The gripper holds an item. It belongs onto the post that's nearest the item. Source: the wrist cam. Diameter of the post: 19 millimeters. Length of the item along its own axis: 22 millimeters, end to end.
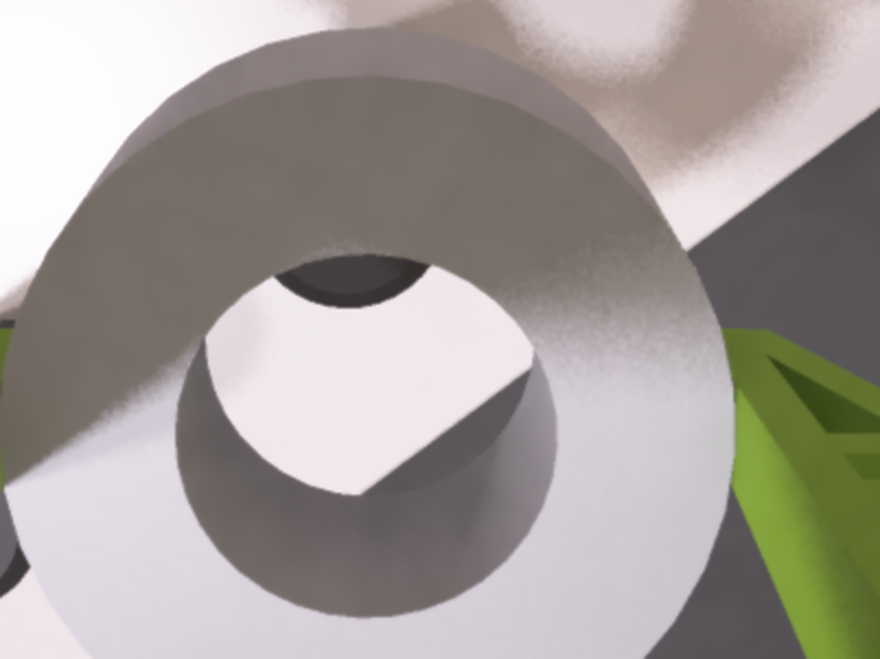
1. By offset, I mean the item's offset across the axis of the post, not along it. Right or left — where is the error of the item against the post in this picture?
Right
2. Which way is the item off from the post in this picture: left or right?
right
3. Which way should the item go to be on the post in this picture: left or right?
left
